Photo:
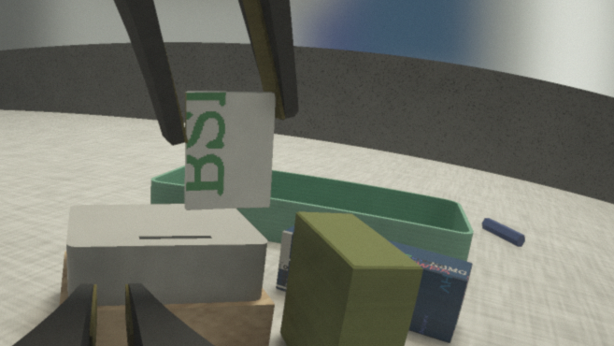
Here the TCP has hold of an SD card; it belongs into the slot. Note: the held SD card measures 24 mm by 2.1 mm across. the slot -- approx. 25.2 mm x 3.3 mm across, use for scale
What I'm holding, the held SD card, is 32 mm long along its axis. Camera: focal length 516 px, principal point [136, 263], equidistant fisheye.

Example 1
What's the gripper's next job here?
Swing the SD card's rear end 3 degrees farther from the camera, pivoting on its leading end. Move the SD card 0.0154 m left and 0.0286 m farther from the camera. Then guide it straight in.
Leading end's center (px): [227, 207]
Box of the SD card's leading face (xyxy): [184, 205, 269, 210]
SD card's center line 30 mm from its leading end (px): [230, 99]
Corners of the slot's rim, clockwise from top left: [138, 236], [210, 235], [212, 238], [139, 239]
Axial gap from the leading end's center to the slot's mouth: 0.0192 m
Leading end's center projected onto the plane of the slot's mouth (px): [222, 271]
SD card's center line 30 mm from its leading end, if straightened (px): [234, 98]
